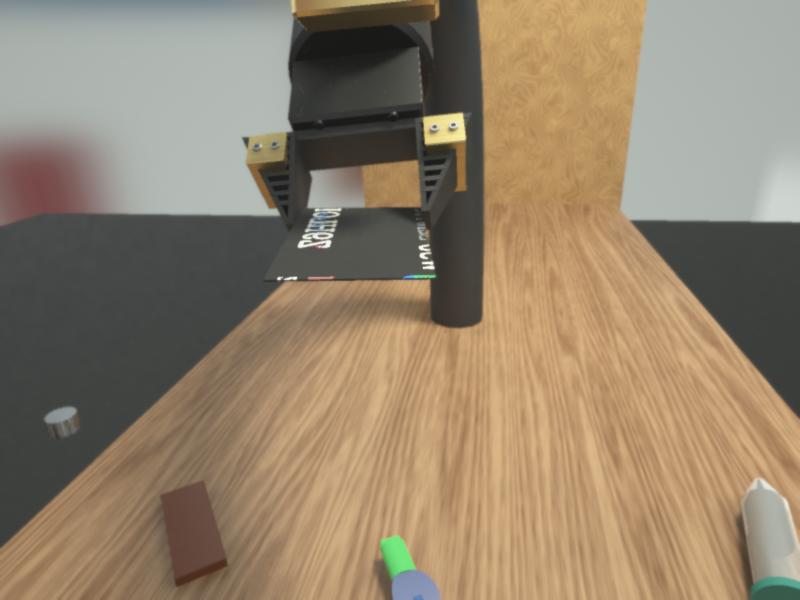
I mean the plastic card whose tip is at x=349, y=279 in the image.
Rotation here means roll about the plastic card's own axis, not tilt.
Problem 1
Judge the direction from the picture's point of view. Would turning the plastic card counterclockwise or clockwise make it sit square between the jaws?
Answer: Counterclockwise
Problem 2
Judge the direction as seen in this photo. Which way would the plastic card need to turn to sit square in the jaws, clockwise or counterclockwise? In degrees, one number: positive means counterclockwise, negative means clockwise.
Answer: 6
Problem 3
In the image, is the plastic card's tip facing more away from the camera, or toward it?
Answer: Toward
